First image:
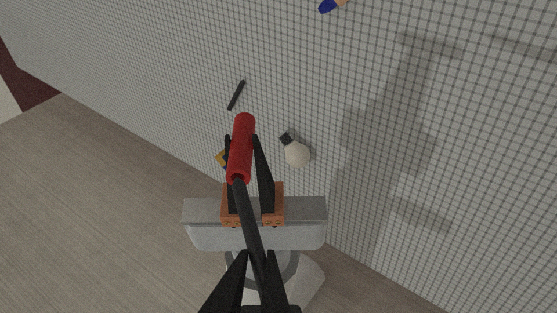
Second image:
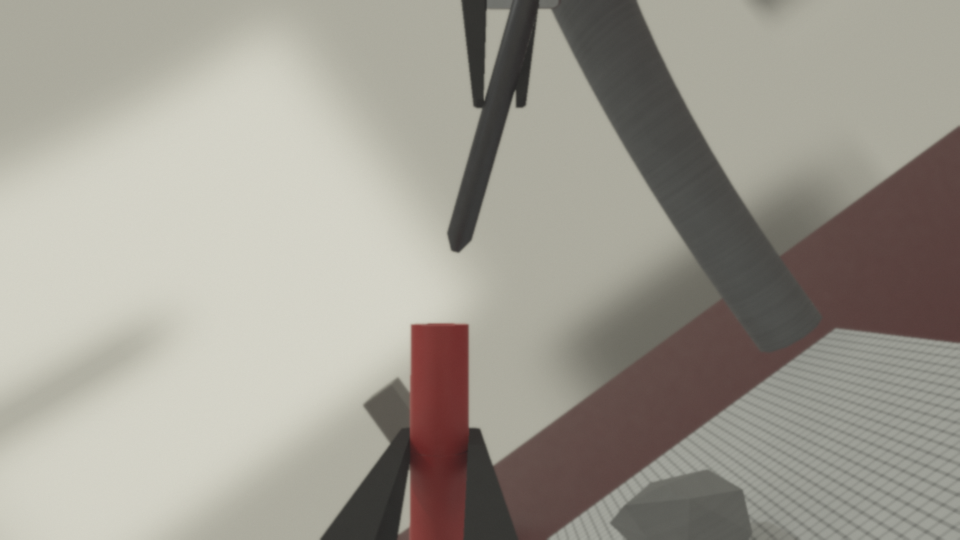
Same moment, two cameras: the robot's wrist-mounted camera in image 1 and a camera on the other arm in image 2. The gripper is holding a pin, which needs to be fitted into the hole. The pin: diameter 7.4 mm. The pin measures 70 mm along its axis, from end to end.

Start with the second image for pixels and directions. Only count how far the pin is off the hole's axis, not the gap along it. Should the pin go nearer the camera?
Yes
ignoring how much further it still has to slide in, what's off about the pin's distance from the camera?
it's too far
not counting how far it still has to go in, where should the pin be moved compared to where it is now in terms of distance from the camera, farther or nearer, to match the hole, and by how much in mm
nearer, 19.2 mm
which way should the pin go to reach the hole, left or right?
left
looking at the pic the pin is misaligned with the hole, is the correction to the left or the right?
to the left
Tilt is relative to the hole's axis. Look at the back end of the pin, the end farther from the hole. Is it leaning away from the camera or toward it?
Toward it
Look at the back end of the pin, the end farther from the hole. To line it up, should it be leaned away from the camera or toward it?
Away
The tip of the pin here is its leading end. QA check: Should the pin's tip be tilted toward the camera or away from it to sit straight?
The tip should be tilted 10.3° toward the camera.
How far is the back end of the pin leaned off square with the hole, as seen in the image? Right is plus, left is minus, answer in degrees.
15.7°
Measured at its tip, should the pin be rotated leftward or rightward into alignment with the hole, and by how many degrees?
Rightward, 15.7°
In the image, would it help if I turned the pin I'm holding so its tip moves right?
Yes
